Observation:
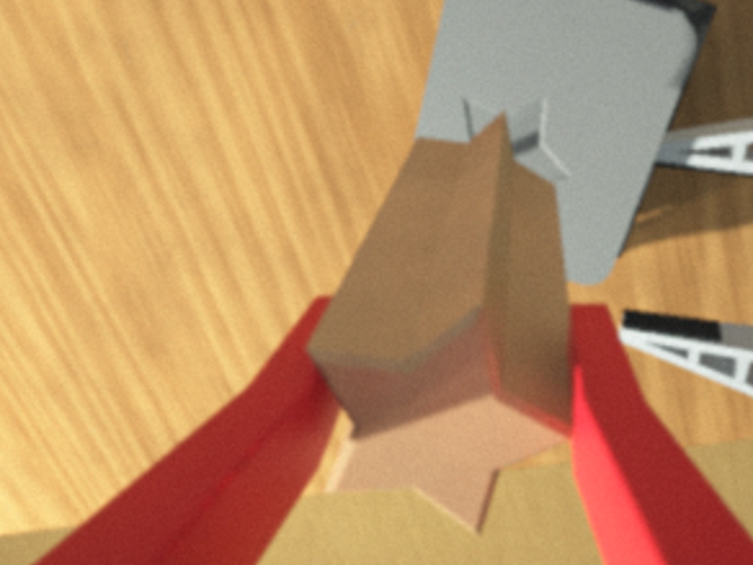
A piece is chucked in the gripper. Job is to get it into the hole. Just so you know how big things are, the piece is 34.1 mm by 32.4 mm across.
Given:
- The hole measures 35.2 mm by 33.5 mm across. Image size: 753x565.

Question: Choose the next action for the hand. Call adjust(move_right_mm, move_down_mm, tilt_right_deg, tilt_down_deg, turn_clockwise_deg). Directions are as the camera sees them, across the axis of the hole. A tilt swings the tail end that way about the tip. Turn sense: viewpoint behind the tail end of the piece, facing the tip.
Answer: adjust(-1.9, 2.3, -10, -3, 14)
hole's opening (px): x=506, y=155
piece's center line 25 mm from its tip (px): x=473, y=216
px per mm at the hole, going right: 3.4
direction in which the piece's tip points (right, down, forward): [0.04, -0.50, 0.86]

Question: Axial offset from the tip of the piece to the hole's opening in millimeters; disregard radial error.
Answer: Can't tell exactly from this far: about 33 to 57 mm. A closer look would help.
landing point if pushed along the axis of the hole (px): x=512, y=147
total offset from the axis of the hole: 3.0 mm
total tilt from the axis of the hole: 10.2°
